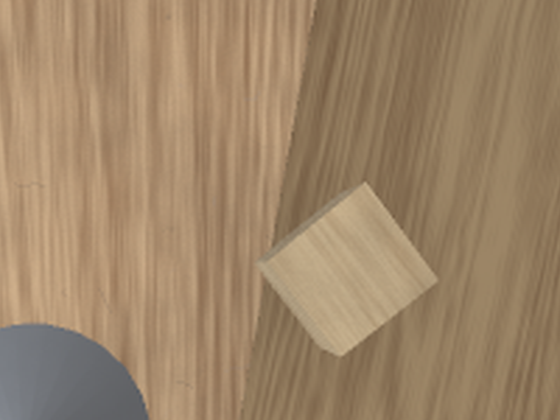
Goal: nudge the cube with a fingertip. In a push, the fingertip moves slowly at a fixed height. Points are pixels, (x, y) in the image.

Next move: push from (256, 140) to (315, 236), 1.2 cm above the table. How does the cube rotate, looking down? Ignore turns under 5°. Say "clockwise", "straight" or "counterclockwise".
straight

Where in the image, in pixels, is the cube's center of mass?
(340, 270)

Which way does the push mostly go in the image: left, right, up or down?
down
